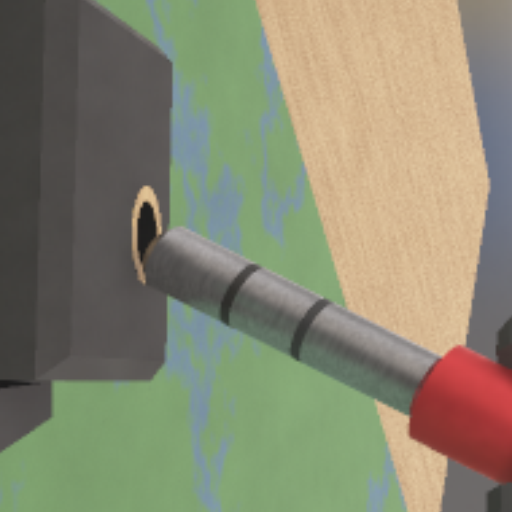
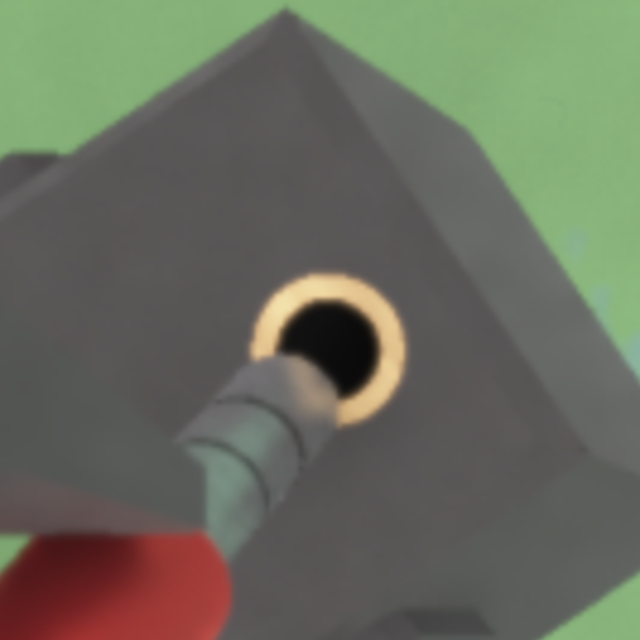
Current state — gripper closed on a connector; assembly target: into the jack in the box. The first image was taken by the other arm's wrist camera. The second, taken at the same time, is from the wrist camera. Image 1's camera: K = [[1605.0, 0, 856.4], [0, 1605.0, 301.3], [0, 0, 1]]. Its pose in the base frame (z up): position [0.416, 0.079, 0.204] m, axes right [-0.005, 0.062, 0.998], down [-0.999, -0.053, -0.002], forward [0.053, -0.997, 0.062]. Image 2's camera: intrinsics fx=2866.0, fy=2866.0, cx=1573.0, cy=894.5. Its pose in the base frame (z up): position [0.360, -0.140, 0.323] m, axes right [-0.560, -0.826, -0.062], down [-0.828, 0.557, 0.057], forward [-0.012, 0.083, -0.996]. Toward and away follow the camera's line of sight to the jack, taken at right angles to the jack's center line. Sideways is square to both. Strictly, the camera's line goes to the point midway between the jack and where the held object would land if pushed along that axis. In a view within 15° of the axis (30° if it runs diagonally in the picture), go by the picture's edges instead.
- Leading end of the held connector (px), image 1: (157, 252)
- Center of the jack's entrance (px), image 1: (146, 235)
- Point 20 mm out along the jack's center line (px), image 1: (361, 238)
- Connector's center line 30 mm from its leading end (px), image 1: (437, 392)
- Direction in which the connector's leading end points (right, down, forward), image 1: [-0.90, -0.44, 0.07]
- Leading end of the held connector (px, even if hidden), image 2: (290, 398)
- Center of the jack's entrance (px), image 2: (328, 350)
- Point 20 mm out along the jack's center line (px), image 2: (177, 288)
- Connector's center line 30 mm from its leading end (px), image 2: (133, 579)
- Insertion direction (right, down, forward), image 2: [-0.01, -0.01, 1.00]
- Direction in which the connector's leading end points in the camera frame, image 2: [-0.11, -0.47, 0.87]
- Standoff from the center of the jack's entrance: 1.9 mm
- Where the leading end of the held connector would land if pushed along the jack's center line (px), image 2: (303, 403)
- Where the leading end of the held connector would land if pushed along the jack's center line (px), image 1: (136, 252)
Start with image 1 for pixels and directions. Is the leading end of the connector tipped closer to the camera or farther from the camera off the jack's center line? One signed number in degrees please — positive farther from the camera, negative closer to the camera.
13
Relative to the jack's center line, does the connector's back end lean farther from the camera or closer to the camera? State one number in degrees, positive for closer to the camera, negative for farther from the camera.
13
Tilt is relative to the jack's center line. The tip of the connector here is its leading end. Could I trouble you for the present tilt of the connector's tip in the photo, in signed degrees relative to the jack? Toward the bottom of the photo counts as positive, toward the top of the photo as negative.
-25°
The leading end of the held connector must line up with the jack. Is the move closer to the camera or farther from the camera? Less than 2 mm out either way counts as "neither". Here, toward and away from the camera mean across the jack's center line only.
Farther
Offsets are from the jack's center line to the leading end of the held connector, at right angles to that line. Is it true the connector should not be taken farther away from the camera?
No
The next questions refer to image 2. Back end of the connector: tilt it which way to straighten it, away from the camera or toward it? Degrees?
Away from the camera, 17°
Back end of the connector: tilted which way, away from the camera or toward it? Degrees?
Toward the camera, 17°
